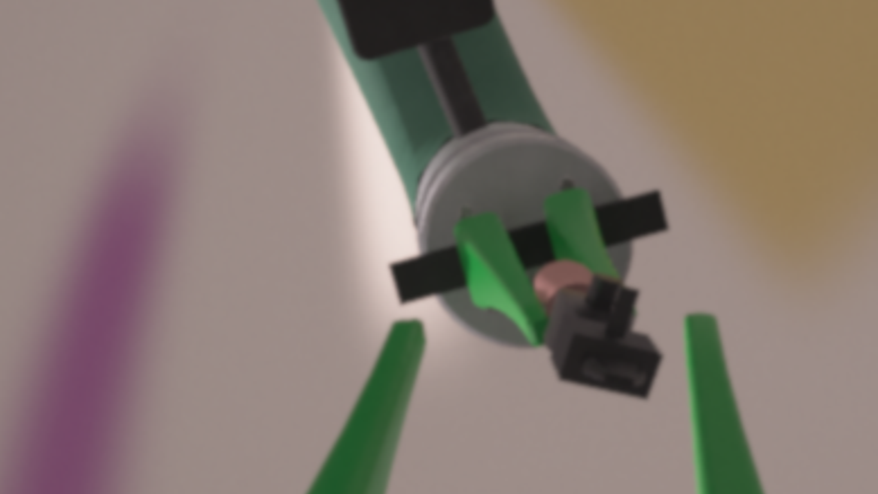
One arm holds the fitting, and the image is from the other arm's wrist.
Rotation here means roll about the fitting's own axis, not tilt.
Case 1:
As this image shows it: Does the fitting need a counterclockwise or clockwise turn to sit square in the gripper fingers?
Counterclockwise

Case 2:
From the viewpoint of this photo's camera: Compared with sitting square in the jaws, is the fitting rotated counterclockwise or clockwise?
Clockwise
